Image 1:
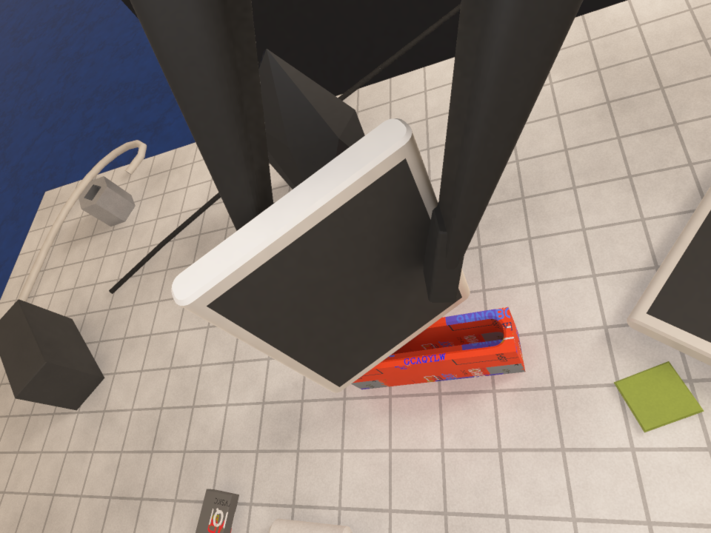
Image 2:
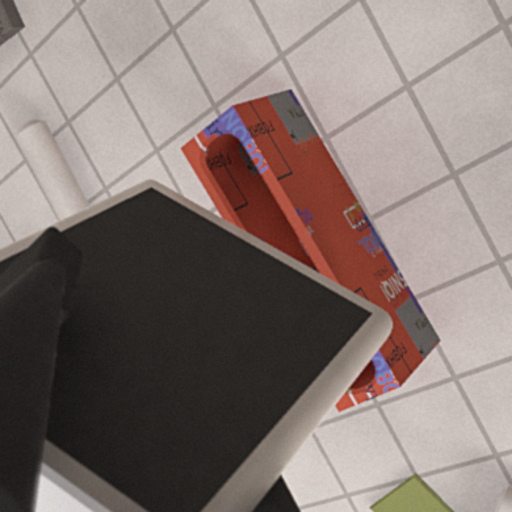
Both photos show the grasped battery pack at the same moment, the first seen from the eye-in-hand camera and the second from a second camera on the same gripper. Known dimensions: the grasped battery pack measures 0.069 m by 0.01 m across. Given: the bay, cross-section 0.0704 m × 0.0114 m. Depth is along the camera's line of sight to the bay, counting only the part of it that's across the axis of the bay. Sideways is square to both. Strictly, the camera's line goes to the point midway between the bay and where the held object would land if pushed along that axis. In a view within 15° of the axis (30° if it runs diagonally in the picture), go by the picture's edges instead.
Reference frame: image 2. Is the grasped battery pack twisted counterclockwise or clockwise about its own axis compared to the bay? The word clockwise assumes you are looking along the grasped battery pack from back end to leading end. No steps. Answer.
counterclockwise
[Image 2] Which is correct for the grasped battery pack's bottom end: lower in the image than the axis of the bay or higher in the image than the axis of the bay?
higher
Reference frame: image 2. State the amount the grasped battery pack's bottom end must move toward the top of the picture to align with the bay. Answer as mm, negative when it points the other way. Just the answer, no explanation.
-4.8
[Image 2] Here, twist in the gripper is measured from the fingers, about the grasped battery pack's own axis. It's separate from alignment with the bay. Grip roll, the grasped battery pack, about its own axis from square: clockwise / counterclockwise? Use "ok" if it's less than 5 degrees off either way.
counterclockwise
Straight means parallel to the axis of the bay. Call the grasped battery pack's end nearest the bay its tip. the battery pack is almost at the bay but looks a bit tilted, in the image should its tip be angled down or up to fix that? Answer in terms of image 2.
its tip should be angled down.
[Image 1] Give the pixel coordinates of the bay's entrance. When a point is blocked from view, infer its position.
(416, 342)
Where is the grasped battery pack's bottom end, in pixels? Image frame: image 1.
(397, 336)
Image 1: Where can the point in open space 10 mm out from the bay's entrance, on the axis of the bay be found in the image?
(408, 334)
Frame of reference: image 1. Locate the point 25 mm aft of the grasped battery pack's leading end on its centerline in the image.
(378, 314)
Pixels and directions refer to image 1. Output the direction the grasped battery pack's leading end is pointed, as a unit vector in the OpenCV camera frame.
[0.35, 0.45, 0.82]
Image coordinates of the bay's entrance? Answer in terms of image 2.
(287, 264)
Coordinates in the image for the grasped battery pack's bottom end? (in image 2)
(258, 258)
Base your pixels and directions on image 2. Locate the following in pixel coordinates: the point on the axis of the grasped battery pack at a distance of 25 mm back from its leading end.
(208, 296)
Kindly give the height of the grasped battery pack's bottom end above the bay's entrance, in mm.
9.9
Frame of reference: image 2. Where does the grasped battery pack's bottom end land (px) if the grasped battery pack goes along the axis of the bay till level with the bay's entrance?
(277, 247)
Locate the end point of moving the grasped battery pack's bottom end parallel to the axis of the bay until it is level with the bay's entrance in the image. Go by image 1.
(405, 343)
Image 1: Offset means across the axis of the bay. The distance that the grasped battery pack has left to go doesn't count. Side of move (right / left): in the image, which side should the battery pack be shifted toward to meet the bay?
Right
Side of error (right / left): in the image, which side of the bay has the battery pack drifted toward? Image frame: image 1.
Left
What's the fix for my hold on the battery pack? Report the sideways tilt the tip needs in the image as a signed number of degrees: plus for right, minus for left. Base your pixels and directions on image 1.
4°
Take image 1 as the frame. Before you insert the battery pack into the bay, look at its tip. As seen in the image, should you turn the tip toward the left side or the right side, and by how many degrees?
The right side, 4 degrees
